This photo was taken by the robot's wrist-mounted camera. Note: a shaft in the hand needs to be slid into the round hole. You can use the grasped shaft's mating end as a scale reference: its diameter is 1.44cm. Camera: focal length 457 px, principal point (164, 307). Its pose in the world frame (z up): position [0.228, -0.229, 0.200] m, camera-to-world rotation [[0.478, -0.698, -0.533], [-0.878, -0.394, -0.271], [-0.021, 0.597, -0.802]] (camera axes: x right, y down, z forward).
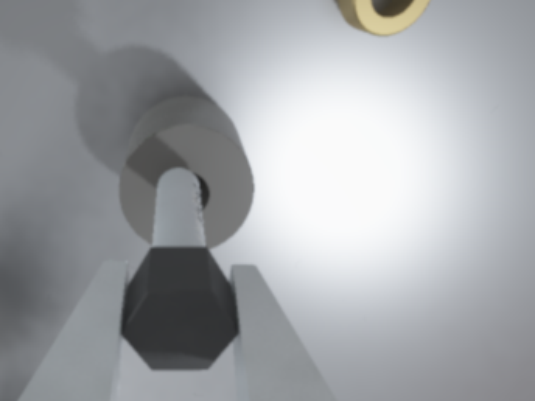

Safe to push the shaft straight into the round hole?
Not yet. Shift the shaft 2.6 mm right and 5.4 mm away from the camera. Then push it straight in.

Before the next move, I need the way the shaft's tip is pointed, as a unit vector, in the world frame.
[0.00, 0.00, -1.00]

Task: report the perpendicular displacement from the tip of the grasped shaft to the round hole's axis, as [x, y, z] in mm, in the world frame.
[-3.2, -5.0, 0.0]

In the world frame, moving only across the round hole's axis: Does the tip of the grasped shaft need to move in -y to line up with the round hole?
Yes
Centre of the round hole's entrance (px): (185, 195)
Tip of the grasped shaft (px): (178, 188)
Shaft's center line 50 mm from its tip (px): (178, 263)
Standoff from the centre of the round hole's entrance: 6.6 mm
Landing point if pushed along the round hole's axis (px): (178, 181)
